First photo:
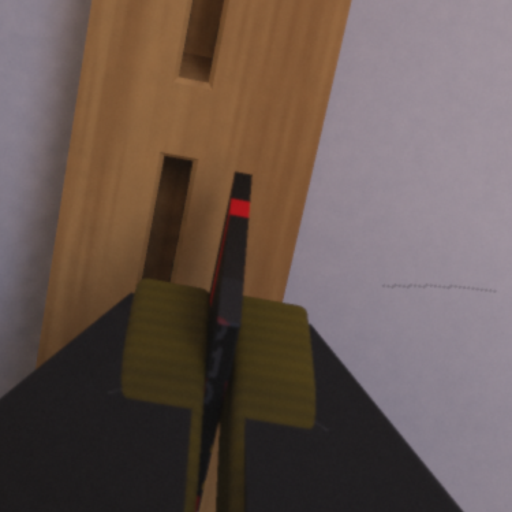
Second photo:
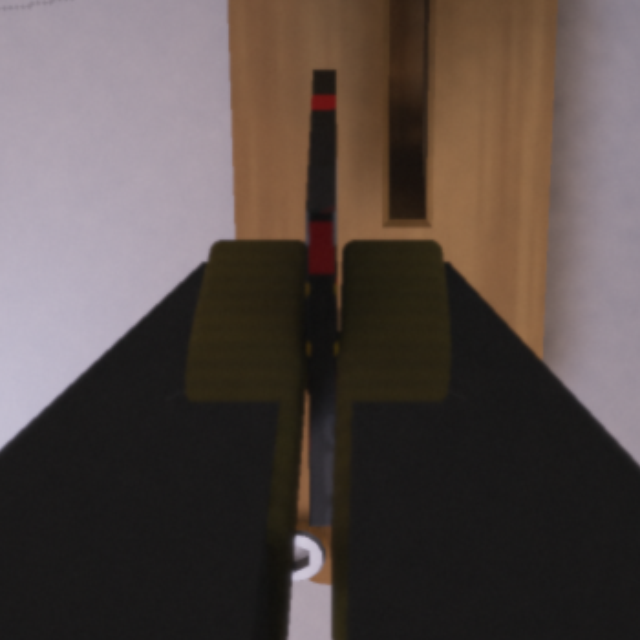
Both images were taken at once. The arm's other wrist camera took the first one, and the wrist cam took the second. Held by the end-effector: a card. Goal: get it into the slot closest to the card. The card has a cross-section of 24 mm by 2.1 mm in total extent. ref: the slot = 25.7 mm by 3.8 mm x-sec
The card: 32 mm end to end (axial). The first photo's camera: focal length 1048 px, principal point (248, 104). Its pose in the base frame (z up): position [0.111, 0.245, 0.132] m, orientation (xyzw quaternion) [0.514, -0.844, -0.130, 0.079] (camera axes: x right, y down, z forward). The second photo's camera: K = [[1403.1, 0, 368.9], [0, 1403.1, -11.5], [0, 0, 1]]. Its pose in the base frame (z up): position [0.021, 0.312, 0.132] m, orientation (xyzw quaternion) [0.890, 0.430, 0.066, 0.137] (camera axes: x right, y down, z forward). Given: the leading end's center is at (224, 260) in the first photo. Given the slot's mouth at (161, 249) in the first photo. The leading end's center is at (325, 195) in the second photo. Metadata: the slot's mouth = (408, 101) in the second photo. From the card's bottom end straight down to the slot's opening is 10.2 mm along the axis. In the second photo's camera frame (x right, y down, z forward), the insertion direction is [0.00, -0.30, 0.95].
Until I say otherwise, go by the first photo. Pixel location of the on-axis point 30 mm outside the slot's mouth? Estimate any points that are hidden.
(139, 374)

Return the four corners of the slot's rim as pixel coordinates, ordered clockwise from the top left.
(163, 157), (193, 162), (159, 337), (131, 332)

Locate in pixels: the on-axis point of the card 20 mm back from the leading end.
(213, 356)

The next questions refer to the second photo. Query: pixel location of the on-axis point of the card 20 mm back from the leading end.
(324, 294)

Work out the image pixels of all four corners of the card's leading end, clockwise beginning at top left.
(312, 69), (336, 68), (338, 317), (315, 317)

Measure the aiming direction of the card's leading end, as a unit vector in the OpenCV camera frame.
[-0.02, -0.24, 0.97]

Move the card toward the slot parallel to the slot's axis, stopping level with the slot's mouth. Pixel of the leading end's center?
(328, 149)

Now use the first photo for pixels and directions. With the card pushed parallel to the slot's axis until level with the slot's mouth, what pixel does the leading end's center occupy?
(226, 225)

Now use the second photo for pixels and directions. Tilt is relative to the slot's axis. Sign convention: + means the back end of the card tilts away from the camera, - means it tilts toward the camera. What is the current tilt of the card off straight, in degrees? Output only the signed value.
-4

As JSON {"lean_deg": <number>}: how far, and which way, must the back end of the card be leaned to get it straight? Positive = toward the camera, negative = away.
{"lean_deg": -4}

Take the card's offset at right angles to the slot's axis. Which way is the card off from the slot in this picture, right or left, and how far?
Left, 7.7 mm

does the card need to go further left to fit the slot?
no

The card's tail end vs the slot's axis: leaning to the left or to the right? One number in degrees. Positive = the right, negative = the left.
1

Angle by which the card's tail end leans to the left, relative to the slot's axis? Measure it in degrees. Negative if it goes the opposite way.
-1

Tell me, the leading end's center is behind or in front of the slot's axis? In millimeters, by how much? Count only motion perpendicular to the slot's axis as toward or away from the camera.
behind, 5.0 mm

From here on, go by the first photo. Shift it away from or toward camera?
Away

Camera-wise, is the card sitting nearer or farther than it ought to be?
nearer
